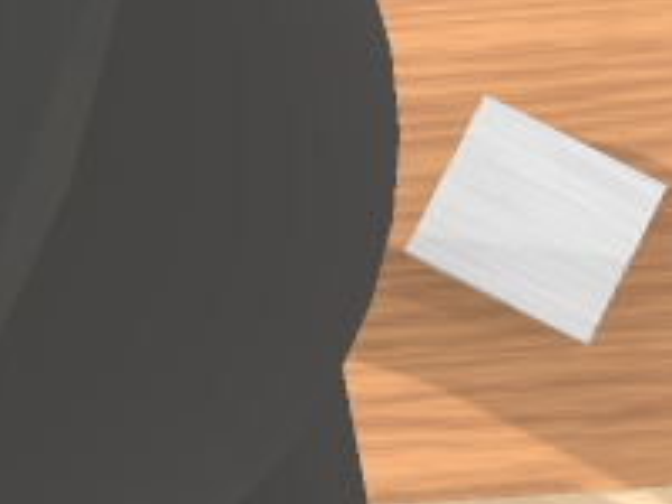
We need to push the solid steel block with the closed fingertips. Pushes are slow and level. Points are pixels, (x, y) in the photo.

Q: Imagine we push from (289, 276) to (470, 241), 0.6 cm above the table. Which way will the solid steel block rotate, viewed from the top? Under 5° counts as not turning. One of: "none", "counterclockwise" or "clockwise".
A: none
